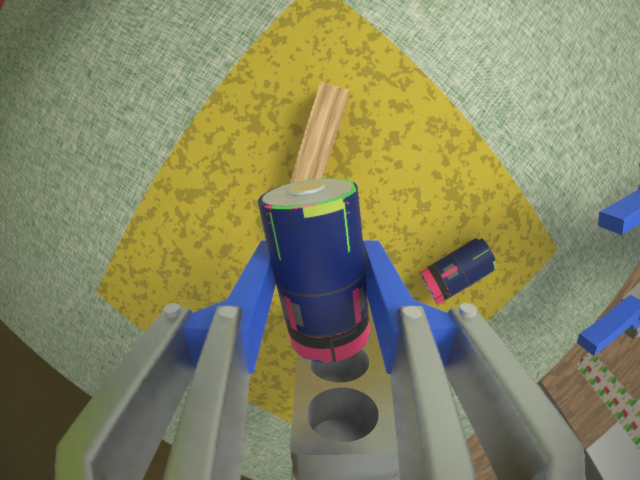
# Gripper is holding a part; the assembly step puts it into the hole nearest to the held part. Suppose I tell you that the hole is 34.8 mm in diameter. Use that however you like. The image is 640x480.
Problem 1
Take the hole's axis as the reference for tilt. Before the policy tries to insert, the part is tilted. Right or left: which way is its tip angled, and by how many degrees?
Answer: Right, 8 degrees
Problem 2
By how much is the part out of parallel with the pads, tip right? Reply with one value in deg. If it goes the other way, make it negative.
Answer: 8
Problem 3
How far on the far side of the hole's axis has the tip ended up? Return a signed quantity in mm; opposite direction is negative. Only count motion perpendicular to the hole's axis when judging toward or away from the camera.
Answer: 7
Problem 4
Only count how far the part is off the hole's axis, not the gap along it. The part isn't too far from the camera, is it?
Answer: Yes, it is.
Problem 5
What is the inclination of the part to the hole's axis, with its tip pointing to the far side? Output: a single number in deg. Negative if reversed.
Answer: 4
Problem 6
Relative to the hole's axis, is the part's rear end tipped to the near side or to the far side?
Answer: Near side
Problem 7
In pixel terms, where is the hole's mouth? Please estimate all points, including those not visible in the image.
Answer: [342, 413]
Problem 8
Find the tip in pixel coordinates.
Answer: [329, 334]
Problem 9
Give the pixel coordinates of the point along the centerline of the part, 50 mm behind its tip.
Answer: [312, 221]
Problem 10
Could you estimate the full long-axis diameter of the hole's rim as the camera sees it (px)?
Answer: 72 px
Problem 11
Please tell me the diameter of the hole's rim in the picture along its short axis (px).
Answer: 54 px
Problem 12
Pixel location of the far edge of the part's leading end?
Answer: [331, 310]
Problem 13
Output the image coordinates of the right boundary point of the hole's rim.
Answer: [378, 413]
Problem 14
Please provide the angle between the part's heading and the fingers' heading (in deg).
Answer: 87°
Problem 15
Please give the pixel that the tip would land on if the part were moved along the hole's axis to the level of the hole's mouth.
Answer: [328, 402]
